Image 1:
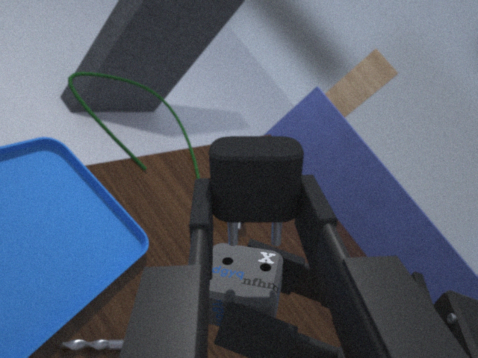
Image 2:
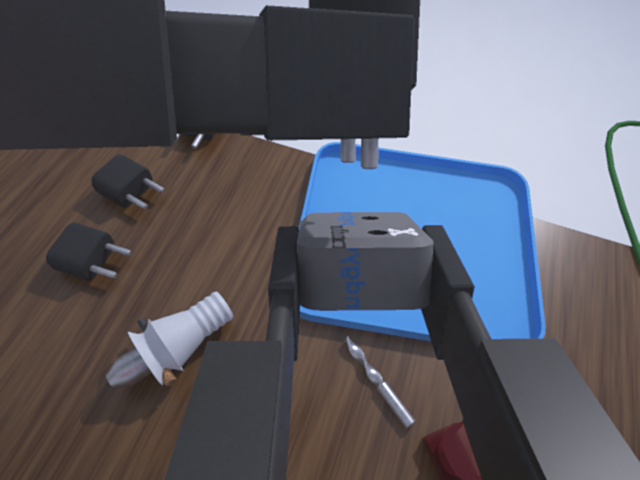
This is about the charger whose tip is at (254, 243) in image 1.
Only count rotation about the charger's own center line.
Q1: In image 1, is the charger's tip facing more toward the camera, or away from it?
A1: away
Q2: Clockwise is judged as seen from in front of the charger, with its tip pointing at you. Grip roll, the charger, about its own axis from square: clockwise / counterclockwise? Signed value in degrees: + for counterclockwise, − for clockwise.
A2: 4
